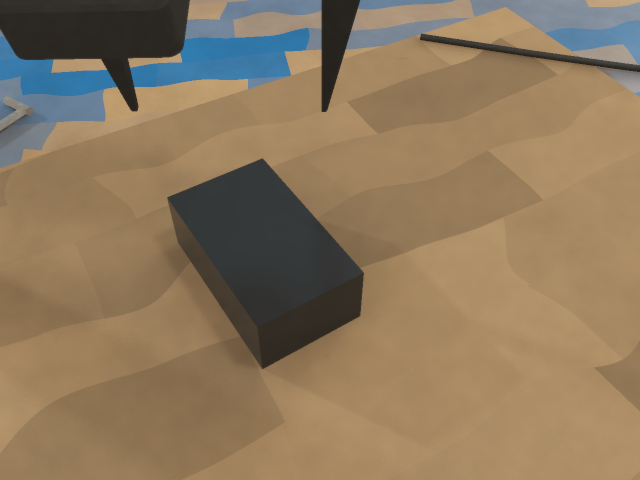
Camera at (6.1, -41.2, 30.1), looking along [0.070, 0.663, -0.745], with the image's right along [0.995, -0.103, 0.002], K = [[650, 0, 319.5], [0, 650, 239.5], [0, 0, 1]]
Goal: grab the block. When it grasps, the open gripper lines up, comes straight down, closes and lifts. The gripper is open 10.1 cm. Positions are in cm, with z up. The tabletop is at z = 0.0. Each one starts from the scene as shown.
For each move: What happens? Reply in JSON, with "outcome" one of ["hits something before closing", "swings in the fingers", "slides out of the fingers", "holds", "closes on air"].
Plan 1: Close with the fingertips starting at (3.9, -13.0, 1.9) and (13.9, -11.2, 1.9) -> {"outcome": "hits something before closing"}
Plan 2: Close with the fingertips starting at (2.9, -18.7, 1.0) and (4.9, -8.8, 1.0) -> {"outcome": "hits something before closing"}
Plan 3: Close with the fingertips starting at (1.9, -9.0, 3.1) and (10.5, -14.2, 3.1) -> {"outcome": "slides out of the fingers"}
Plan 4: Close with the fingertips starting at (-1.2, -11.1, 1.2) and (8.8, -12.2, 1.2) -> {"outcome": "slides out of the fingers"}
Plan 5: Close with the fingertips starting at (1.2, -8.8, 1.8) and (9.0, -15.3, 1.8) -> {"outcome": "slides out of the fingers"}
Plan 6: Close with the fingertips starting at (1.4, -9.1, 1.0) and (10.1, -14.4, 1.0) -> {"outcome": "slides out of the fingers"}
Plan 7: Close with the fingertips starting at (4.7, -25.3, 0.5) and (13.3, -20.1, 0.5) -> {"outcome": "closes on air"}
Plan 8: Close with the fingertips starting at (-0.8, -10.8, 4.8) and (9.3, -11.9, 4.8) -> {"outcome": "closes on air"}
